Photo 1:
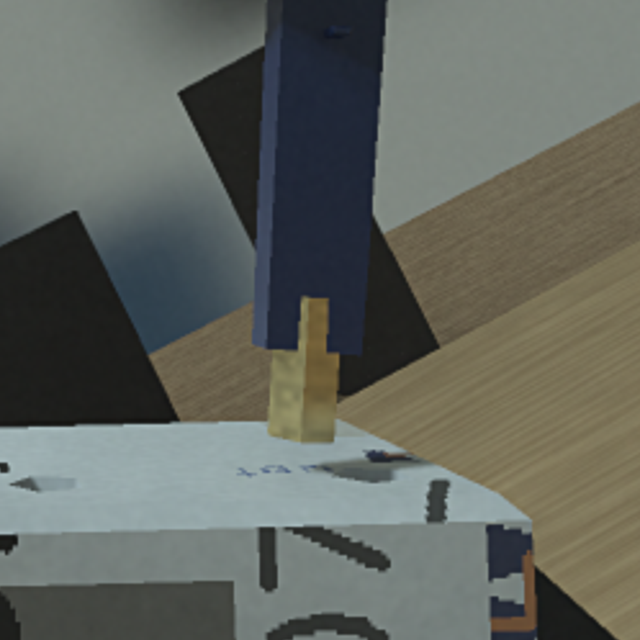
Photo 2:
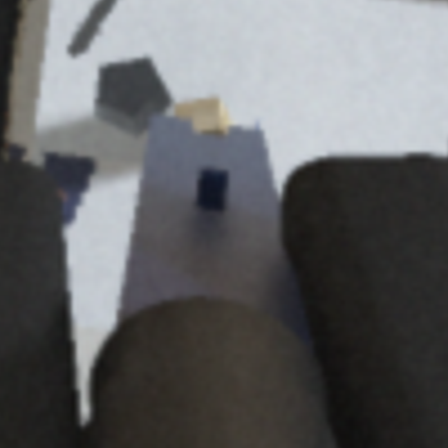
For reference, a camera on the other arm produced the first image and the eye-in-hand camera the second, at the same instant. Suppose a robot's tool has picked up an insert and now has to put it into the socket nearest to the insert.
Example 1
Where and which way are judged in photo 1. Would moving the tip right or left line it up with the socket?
right
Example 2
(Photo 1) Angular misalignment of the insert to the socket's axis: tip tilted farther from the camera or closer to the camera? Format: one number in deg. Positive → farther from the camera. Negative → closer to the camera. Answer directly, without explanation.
-2
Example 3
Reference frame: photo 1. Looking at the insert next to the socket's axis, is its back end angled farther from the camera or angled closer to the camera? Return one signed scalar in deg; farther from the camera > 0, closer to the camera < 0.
2
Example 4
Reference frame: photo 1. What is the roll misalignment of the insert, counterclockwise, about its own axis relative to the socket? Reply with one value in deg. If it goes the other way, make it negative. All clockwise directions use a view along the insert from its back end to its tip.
1
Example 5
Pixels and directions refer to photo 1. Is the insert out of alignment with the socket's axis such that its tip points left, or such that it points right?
left
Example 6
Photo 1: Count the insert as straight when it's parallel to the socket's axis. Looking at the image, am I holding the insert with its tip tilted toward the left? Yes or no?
Yes
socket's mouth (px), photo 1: (371, 474)
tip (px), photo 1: (300, 438)
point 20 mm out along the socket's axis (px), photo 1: (356, 115)
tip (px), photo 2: (203, 128)
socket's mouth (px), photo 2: (131, 95)
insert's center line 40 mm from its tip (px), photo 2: (208, 388)
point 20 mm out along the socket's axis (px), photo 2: (163, 193)
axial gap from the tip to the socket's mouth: 2 mm
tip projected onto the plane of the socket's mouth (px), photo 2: (199, 120)
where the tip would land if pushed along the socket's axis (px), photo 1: (302, 473)
